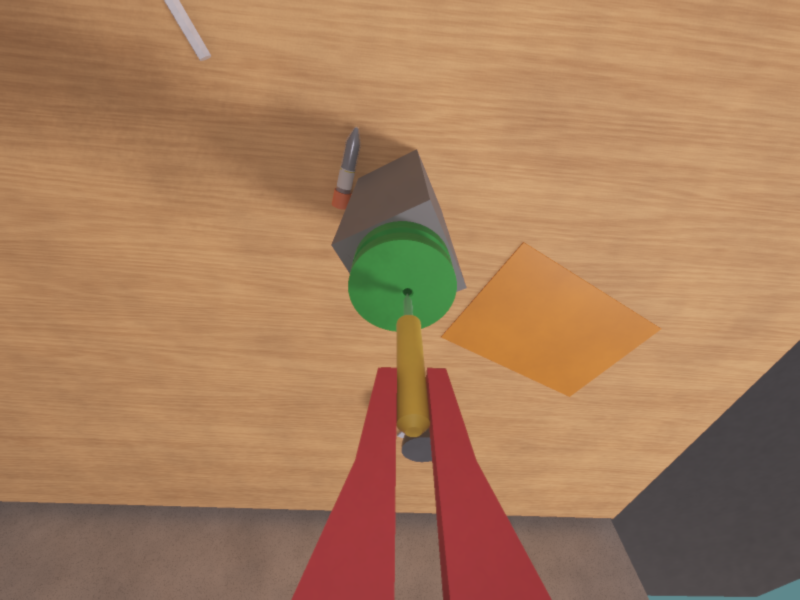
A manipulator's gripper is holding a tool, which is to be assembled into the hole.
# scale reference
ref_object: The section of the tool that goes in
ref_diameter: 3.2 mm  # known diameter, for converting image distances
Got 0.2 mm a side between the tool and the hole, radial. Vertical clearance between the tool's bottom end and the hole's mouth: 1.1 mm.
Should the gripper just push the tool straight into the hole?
Yes. It's lined up and straight, so slide it straight in.
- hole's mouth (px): (407, 292)
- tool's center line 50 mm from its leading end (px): (412, 407)
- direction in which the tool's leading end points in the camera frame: [-0.01, -0.56, 0.83]
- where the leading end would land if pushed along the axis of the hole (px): (407, 292)
